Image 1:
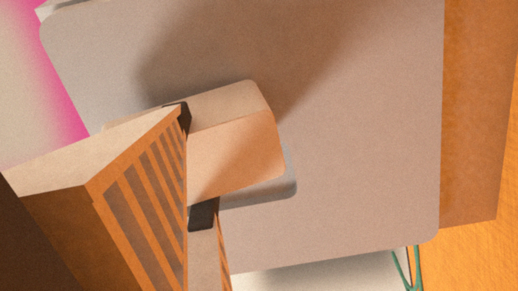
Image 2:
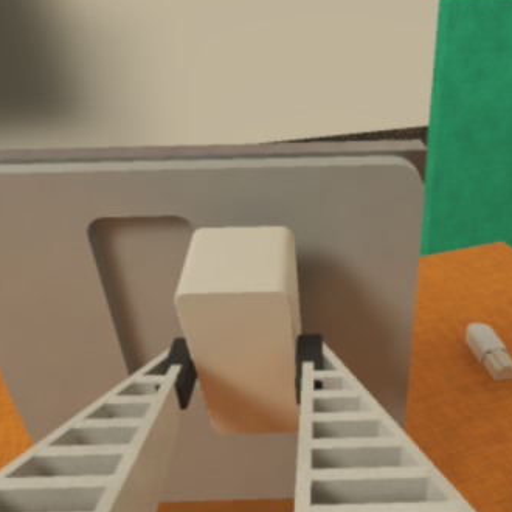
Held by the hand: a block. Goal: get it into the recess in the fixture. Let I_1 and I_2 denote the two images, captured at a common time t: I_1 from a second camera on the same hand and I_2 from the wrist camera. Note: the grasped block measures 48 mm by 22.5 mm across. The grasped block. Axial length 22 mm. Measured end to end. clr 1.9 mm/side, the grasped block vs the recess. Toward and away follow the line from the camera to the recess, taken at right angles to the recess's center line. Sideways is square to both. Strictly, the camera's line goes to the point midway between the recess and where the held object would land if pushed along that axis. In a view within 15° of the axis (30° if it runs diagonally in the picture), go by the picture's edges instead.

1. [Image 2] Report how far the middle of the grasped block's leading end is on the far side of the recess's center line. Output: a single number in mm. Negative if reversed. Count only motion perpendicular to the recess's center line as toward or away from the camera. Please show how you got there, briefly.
Image 2: leading end at x=254, y=307, recess at x=160, y=311
Image 1: leading end at x=189, y=131, recess at x=221, y=182
Let g be the gap along the axis, d the offset away from image 2's camera, and s the offset to the right in image 2
s ≈ 22.1 mm
In image 2 it looks -10.7 mm out along the axis: 0.57 g + 0.82 d - 0.11 s = -10.7
In image 1 it looks -11.4 mm across the axis (right is positive): 1.0 d + 0.1 s = -11.4
Solving: g = 5.1 mm, d = -13.6 mm
Final answer: -13.6
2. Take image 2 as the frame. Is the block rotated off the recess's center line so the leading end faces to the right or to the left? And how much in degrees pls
Left, 5°
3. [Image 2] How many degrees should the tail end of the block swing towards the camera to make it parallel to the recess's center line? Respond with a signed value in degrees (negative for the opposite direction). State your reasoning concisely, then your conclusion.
If it were straight, the block would be seen about 31° from end-on
It's seen about 43° from end-on
Its tail end leans 43 - 31 = 12° further from the camera, so its leading end points nearer to the camera
Final answer: 12
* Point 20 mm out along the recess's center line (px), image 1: x=218, y=221
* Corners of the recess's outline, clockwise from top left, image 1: x=138, y=166, x=286, y=137, x=299, y=196, x=164, y=221
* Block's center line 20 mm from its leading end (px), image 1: x=195, y=166
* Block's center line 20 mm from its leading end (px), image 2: x=247, y=367
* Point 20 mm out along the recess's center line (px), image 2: x=138, y=355
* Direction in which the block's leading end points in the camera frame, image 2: [-0.02, -0.71, 0.70]
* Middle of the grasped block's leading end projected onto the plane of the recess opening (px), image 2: x=256, y=297
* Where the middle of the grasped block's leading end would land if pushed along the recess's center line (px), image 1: x=190, y=122
